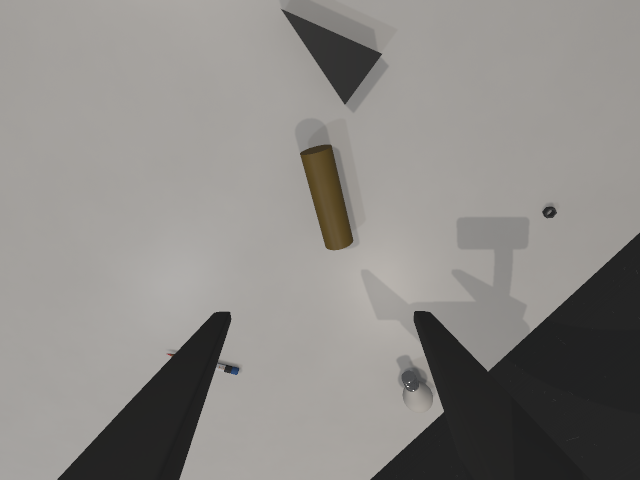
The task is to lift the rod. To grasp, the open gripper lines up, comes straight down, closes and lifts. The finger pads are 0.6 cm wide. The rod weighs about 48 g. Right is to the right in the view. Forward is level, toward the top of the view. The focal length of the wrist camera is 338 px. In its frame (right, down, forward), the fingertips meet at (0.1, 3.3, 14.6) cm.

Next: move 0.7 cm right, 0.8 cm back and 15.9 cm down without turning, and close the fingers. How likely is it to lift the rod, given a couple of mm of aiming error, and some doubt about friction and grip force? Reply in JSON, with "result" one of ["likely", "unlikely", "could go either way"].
{"result": "unlikely"}

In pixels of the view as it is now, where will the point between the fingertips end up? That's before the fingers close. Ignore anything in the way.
(329, 203)

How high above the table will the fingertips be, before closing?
2.5 cm

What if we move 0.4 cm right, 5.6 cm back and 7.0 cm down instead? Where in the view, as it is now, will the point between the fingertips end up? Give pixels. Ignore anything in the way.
(327, 314)

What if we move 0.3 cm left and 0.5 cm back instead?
(314, 324)
